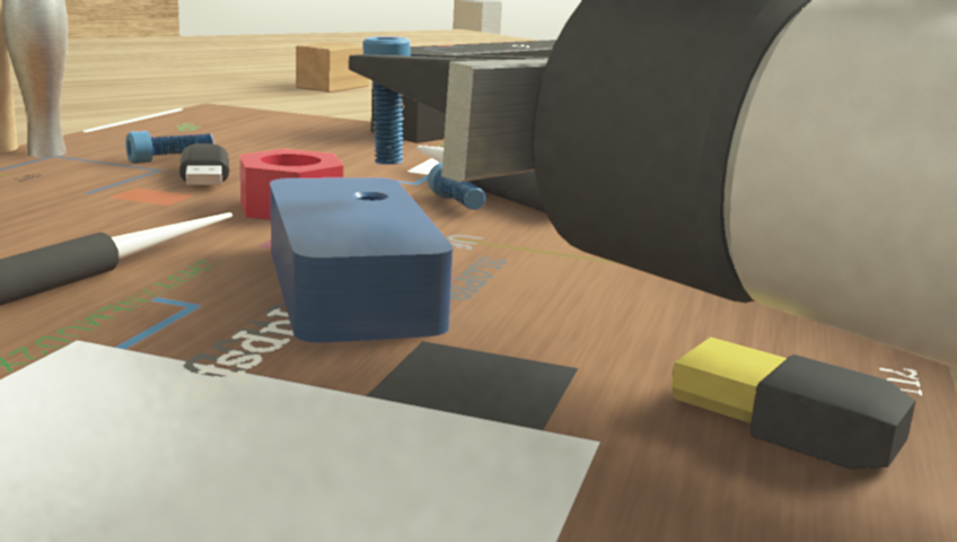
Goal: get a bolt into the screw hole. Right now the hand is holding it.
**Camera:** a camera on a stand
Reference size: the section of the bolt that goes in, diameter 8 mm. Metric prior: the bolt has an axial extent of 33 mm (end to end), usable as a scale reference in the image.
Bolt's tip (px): [388, 162]
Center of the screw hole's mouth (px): [370, 196]
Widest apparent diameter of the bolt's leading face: 28 px
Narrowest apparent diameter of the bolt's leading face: 6 px
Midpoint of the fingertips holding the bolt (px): [380, 61]
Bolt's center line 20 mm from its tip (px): [387, 87]
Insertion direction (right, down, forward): [-0.05, 0.95, 0.31]
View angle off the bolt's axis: 78°
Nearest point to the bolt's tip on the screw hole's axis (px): [371, 157]
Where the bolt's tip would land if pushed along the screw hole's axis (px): [387, 201]

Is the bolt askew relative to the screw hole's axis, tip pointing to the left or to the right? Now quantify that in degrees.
3° right

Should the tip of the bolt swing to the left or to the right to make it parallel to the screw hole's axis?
Left

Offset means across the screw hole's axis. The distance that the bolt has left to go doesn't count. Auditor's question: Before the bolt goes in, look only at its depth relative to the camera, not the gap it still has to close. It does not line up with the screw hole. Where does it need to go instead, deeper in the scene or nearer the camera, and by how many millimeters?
Deeper in the scene, 5.6 mm

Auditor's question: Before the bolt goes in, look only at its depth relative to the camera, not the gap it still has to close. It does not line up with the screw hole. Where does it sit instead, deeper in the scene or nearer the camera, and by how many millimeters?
Nearer the camera, 5.6 mm

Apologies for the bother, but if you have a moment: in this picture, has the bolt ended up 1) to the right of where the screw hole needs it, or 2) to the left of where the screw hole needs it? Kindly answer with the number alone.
1

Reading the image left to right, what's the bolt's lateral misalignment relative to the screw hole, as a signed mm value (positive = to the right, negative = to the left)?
+4.8 mm
